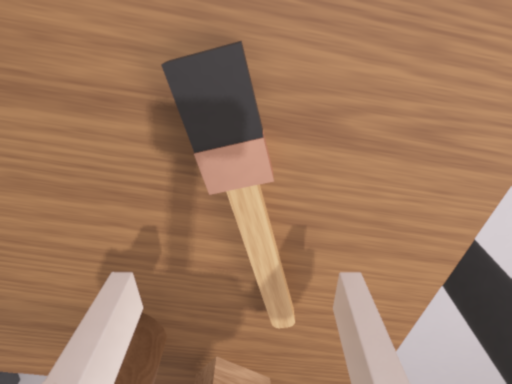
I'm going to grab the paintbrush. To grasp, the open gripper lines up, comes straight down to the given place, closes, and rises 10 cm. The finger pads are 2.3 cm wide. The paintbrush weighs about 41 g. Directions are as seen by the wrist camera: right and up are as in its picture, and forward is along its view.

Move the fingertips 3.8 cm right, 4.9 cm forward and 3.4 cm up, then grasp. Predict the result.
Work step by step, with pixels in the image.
Open fingertips: (233, 206) and (378, 206)
Their height above the table: 1.1 cm
Way in: a finger hits the paintbrush at (217, 192).
Answer: A finger hits the paintbrush on the way in.

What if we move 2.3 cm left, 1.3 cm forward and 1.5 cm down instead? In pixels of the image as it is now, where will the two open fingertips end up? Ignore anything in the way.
(101, 313) and (280, 314)

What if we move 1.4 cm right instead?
(169, 291) and (367, 291)

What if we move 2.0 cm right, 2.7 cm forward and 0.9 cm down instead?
(196, 291) and (360, 291)

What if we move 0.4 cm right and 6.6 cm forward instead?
(183, 258) and (315, 258)
